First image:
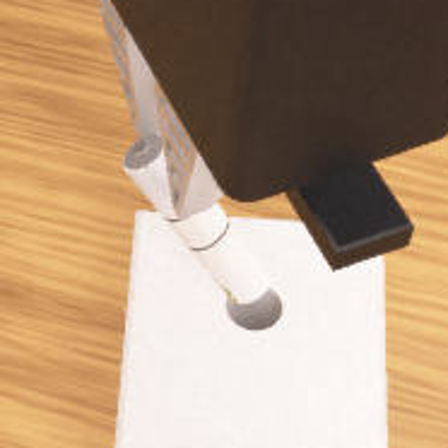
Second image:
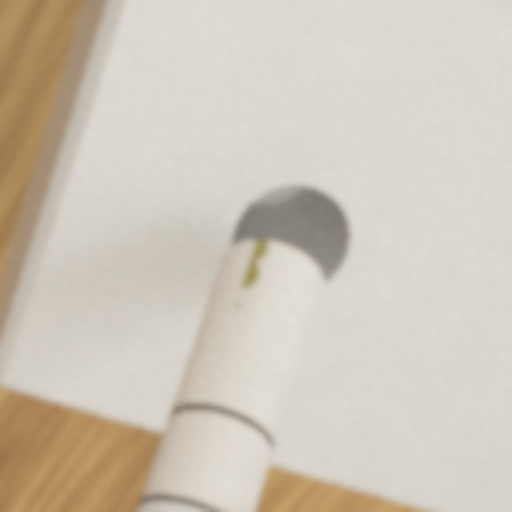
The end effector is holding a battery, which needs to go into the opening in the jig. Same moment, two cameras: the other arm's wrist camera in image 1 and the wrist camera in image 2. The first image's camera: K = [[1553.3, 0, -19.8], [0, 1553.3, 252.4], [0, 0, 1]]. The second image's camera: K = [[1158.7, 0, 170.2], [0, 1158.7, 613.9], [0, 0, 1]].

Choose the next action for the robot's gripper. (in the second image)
Swing the battery's tail end 26° right and 24° closer to the camera, pivoting on its tip. Shift the battery 0.002 m right. Then push it straight in.
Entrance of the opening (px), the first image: [254, 306]
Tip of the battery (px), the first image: [250, 285]
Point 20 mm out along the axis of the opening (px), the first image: [262, 254]
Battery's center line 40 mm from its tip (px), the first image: [153, 164]
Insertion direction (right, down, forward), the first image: [0.06, 0.57, 0.82]
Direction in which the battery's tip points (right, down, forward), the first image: [0.58, 0.62, 0.52]
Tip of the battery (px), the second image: [273, 271]
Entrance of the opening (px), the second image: [290, 243]
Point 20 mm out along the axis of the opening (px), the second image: [316, 344]
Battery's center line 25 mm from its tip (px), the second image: [201, 491]
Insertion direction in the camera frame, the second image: [-0.04, -0.69, 0.72]
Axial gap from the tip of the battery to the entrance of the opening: 0.005 m
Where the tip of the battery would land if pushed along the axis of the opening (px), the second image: [268, 247]
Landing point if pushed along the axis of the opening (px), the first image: [249, 298]
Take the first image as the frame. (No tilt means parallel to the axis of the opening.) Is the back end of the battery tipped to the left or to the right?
left
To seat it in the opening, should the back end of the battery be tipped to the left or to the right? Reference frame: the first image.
right
